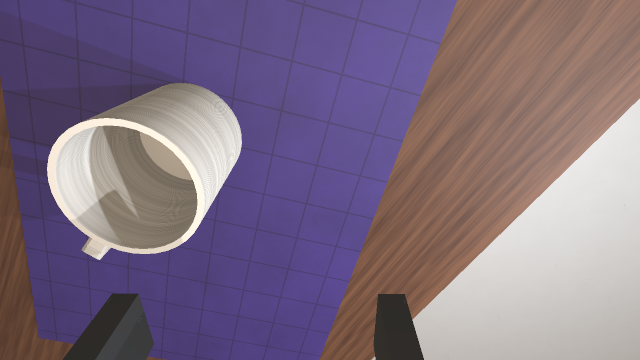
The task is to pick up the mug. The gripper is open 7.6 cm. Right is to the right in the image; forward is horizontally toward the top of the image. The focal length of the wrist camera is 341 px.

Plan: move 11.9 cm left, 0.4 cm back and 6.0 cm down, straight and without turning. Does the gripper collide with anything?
No

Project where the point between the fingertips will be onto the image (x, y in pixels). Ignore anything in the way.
(45, 225)

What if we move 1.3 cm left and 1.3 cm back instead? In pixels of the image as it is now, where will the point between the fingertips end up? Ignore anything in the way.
(227, 341)

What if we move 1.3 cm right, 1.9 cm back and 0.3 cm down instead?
(301, 347)
